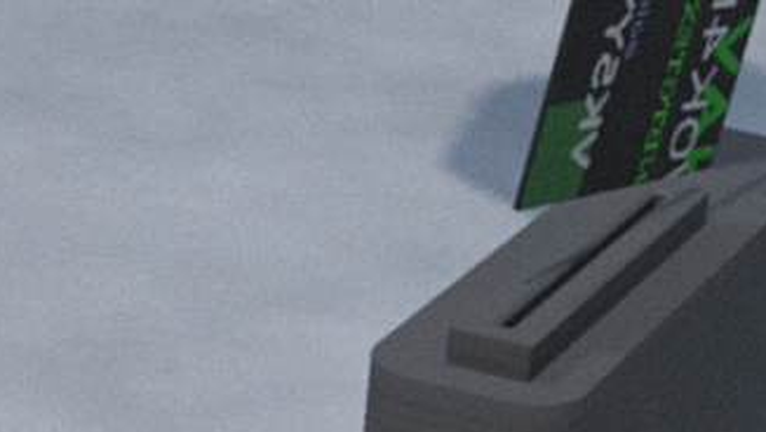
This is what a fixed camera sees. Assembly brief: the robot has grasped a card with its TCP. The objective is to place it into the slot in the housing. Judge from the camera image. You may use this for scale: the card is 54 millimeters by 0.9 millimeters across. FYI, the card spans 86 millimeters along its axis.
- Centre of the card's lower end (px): (616, 188)
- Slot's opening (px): (587, 254)
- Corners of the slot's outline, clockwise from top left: (499, 321), (654, 191), (666, 193), (512, 324)
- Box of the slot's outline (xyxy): [499, 191, 666, 324]
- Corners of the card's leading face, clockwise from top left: (517, 208), (699, 168), (705, 170), (524, 211)
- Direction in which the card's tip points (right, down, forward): [-0.26, 0.90, 0.34]
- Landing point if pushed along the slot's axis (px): (610, 240)
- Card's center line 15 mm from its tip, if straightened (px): (632, 64)

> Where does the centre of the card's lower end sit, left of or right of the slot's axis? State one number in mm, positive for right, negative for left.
+2.4

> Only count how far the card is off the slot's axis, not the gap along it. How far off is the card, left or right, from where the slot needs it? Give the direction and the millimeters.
2.4 mm right

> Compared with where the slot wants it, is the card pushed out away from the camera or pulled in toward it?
Pushed out

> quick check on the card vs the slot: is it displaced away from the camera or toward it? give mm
away from the camera, 5.8 mm

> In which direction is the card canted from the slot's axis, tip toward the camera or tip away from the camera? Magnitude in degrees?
Toward, 5.8°

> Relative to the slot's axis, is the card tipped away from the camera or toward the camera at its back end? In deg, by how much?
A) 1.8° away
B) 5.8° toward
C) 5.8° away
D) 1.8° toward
C

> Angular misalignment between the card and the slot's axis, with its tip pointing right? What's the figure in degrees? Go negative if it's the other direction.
-8.8

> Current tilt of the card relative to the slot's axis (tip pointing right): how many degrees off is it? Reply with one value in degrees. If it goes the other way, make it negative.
-8.8

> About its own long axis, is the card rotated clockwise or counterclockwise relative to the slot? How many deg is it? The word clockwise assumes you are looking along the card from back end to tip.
Clockwise, 7.1°
